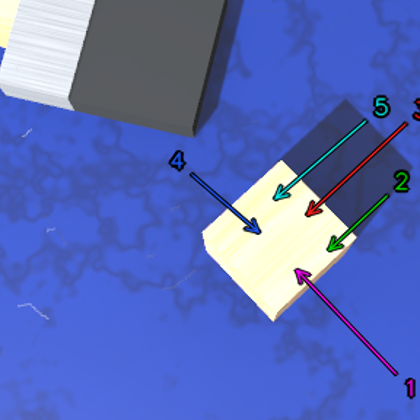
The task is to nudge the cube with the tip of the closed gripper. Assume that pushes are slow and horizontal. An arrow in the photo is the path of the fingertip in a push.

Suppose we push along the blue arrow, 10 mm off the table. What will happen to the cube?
It slides along with almost no turn.
